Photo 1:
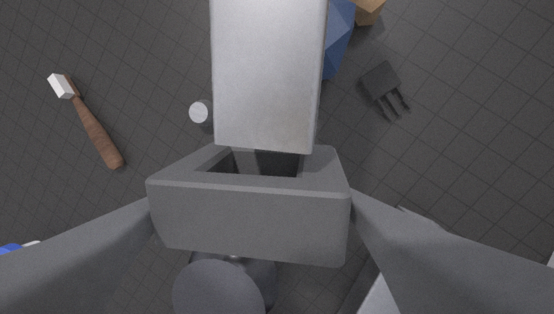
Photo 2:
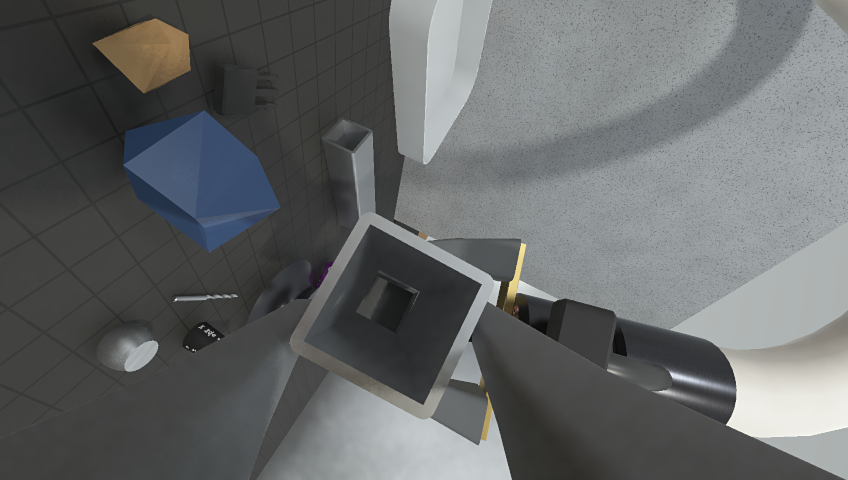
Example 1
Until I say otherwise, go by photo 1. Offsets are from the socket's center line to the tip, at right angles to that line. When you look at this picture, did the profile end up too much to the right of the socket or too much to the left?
right

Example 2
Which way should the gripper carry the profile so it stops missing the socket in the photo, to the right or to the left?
It should carry it to the left.

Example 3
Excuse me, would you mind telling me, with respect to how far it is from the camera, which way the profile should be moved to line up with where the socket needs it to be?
Farther from the camera

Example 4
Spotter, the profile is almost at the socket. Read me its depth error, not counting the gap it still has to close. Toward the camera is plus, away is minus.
+5.5 mm

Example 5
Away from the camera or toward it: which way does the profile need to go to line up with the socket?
away

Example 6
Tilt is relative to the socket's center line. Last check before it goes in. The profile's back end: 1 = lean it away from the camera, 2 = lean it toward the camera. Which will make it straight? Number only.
1

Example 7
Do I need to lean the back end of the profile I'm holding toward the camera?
No.

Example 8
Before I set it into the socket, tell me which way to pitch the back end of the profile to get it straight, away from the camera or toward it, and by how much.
Away from the camera by 2°

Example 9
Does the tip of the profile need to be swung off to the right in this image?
Yes.
